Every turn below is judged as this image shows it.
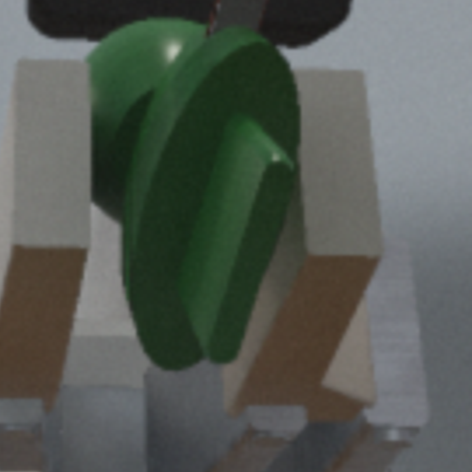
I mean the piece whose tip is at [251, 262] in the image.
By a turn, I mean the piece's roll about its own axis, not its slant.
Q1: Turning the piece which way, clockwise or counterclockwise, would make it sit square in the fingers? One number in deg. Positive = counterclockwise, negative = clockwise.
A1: 15

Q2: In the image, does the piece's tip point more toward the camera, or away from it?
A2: toward

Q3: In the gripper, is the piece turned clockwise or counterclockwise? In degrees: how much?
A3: 15 deg clockwise
